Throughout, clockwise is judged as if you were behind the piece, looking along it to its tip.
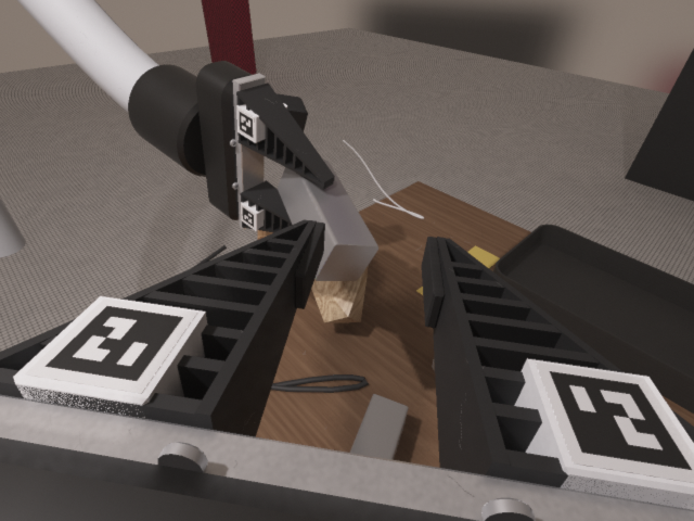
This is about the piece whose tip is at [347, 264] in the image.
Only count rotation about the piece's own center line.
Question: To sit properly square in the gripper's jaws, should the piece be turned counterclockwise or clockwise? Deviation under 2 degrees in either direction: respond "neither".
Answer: clockwise
